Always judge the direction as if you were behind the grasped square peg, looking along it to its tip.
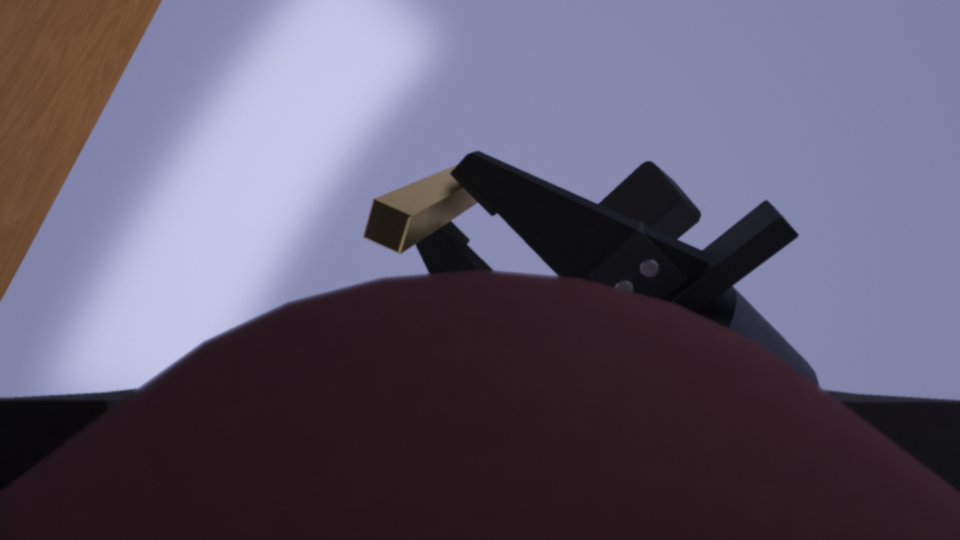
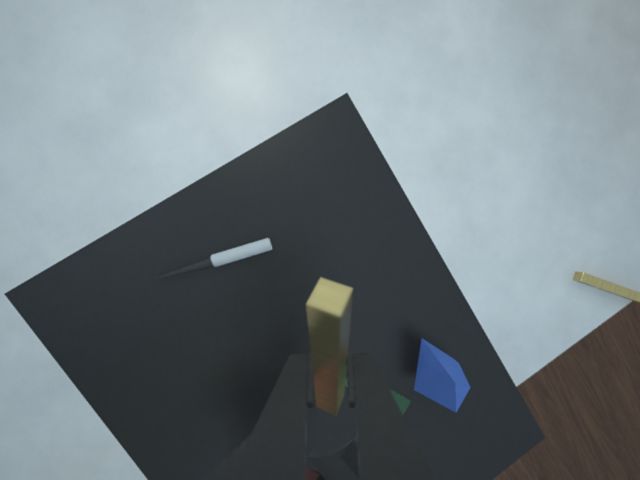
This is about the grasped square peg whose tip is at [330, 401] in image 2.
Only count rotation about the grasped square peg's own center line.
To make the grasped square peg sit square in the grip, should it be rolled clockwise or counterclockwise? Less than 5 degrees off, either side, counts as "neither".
Counterclockwise
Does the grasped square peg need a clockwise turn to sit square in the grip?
No
